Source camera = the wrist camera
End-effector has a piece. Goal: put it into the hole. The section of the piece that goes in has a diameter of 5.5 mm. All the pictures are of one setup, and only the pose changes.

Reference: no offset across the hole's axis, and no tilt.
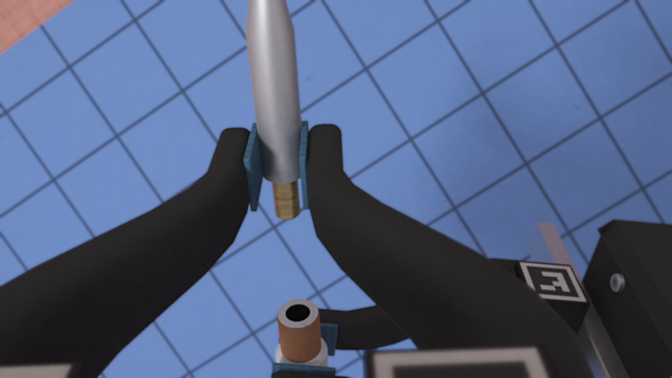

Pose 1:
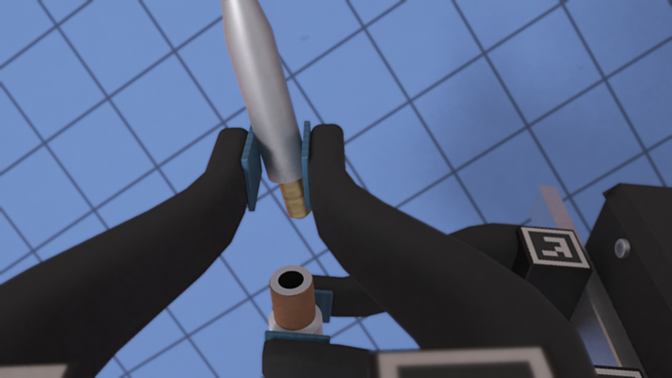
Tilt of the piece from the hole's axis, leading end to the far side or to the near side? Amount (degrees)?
4 deg to the near side
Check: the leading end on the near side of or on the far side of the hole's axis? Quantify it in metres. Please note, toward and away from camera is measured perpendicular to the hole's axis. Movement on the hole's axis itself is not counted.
0.0004 m to the far side
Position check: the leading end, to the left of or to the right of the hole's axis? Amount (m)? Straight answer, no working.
0.0038 m right
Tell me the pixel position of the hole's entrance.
(290, 279)
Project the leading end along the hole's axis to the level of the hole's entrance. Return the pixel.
(306, 276)
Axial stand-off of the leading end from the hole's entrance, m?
0.0191 m

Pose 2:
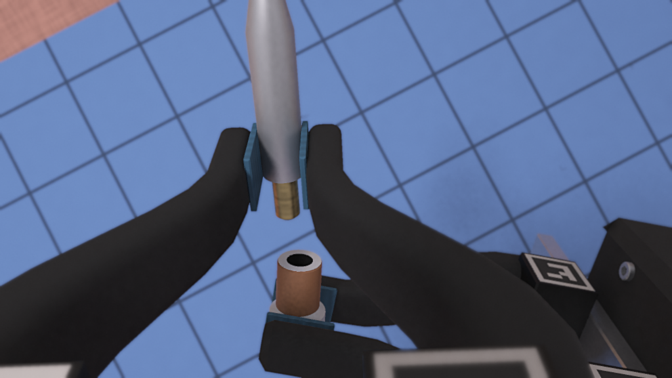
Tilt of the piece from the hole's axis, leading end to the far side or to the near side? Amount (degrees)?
9 deg to the far side
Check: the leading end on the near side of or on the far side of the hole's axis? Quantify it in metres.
0.0021 m to the near side
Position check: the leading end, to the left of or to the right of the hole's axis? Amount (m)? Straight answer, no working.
0.0031 m left
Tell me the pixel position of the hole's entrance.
(299, 260)
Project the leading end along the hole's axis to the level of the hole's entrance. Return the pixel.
(286, 264)
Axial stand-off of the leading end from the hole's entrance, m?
0.0123 m

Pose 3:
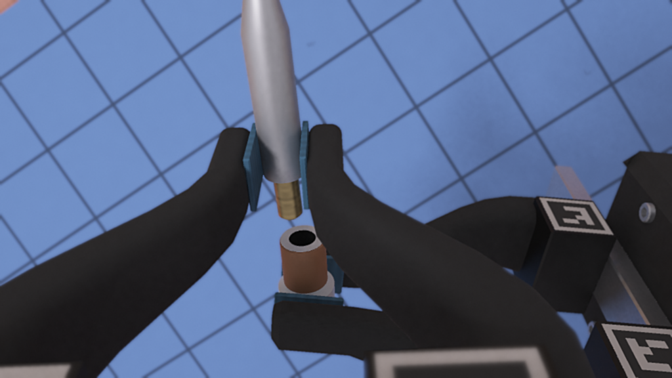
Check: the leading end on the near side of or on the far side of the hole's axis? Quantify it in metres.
0.0005 m to the near side
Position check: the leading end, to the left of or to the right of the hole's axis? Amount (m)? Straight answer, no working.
0.0021 m left
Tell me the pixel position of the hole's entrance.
(302, 238)
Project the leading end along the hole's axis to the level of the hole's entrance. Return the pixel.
(293, 240)
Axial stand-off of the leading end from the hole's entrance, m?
0.0069 m

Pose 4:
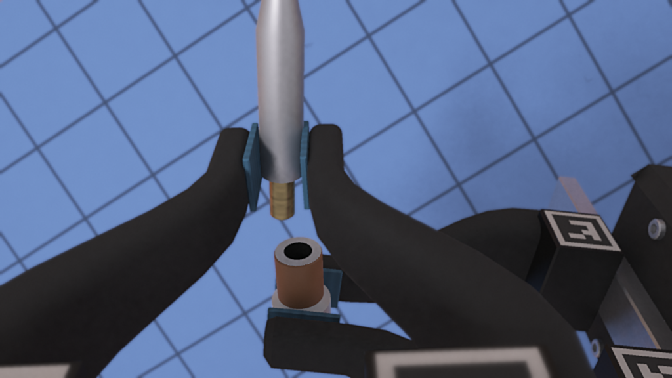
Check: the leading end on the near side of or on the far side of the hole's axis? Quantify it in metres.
0.0061 m to the far side
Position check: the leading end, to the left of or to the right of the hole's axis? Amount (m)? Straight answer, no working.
0.0028 m left
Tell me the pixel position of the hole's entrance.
(298, 250)
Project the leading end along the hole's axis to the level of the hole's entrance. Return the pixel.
(283, 235)
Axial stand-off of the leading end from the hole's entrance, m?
0.0054 m

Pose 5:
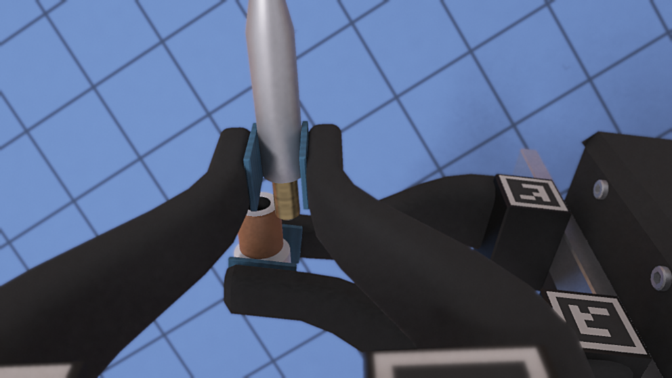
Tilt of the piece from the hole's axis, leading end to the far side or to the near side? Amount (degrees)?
0 deg
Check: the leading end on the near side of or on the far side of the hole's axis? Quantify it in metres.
0.0068 m to the near side
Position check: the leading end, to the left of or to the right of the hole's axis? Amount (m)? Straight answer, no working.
0.0066 m right
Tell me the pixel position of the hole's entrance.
(257, 203)
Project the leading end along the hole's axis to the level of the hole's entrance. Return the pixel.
(288, 217)
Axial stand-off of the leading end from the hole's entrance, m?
0.0007 m
